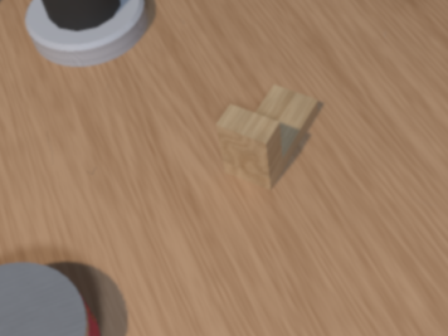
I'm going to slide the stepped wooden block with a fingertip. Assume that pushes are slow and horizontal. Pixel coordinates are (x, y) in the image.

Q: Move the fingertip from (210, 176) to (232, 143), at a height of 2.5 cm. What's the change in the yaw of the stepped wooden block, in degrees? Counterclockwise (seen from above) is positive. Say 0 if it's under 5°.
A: -17
